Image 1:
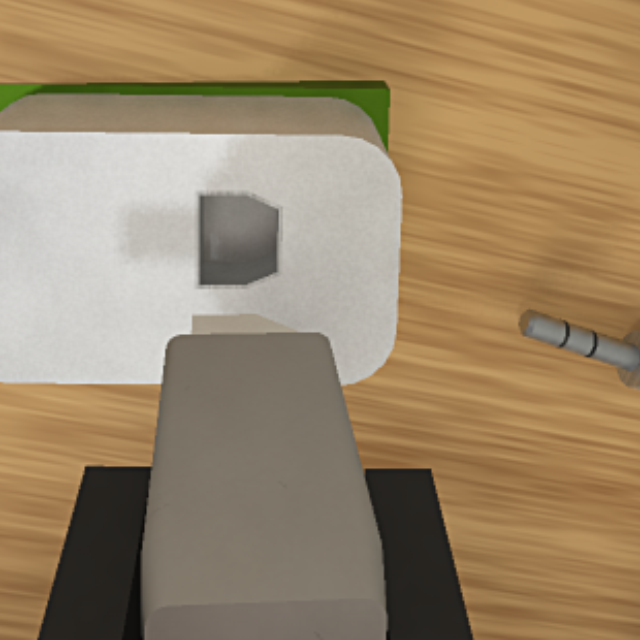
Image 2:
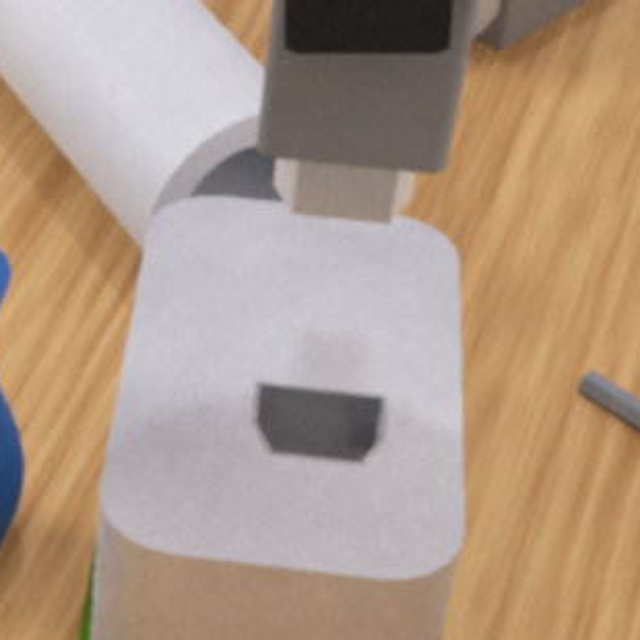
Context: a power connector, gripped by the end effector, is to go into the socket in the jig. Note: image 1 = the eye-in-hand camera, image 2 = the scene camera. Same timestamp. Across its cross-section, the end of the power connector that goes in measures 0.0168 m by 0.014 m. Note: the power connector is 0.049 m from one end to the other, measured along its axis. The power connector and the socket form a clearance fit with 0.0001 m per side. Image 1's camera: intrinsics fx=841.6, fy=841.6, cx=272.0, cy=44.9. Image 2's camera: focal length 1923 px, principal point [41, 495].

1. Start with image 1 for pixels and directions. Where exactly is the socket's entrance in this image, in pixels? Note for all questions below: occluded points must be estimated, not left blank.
[238, 240]
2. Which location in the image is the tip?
[245, 372]
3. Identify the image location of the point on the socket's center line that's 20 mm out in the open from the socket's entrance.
[234, 290]
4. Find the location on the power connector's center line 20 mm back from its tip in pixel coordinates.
[250, 471]
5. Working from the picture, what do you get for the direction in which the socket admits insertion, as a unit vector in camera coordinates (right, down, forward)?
[-0.01, -0.16, 0.99]
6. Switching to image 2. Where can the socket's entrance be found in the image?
[319, 423]
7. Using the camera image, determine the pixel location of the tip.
[342, 185]
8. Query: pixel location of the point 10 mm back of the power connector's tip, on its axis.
[353, 118]
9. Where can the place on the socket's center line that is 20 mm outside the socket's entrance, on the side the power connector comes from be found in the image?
[337, 308]
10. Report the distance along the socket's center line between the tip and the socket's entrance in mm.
40.2 mm
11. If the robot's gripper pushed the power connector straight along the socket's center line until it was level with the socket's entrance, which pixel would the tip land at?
[304, 432]
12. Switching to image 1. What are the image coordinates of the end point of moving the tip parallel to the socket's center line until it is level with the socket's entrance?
[250, 250]
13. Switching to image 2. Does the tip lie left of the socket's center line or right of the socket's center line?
left
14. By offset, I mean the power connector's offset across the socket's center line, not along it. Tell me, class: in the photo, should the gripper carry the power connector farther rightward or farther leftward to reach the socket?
It should carry it farther rightward.
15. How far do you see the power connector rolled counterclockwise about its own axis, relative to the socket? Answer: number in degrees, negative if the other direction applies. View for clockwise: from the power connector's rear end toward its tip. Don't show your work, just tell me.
0
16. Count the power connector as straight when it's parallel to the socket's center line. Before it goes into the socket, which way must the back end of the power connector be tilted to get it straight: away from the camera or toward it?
The back end must be tilted 3° away from the camera.
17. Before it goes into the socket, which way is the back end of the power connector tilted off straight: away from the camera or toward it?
The back end is tilted 3° toward the camera.
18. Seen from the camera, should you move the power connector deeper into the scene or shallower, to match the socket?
Deeper
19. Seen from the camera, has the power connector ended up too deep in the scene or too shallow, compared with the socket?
Too shallow
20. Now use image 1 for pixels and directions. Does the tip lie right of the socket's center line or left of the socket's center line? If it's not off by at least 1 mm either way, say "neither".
right
